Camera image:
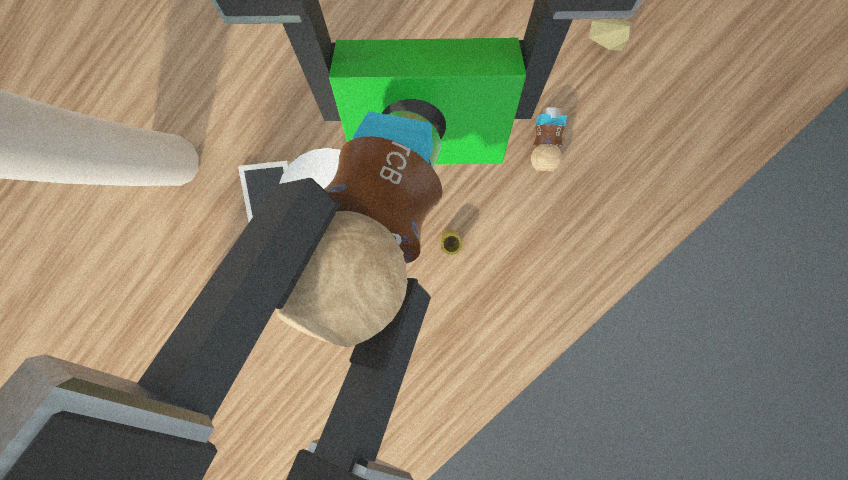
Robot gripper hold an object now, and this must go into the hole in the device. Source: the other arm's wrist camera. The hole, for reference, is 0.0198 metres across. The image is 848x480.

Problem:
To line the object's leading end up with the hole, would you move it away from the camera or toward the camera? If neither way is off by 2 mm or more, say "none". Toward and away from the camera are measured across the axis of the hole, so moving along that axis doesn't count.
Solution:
Away
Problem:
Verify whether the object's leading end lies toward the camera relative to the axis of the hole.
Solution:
Yes
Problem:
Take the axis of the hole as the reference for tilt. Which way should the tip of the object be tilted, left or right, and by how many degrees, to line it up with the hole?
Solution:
Left, 18.5 degrees
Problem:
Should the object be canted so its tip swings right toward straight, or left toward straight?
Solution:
Left
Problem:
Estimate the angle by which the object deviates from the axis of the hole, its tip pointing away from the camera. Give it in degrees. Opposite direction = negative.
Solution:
0.9
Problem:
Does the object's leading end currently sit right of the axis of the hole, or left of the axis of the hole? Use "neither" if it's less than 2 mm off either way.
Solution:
neither
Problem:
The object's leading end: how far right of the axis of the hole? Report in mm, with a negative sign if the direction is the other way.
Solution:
-0.3
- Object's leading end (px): x=411, y=136
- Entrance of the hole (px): x=412, y=127
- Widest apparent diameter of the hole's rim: 68 px
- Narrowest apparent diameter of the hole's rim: 51 px
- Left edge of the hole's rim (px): x=378, y=125
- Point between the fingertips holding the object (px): x=366, y=245
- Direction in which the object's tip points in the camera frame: [0.32, -0.82, 0.48]
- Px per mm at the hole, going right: 3.4
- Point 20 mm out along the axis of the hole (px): x=411, y=181
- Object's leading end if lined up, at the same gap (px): x=411, y=149
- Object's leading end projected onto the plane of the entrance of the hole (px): x=411, y=114
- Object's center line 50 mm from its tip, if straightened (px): x=406, y=320
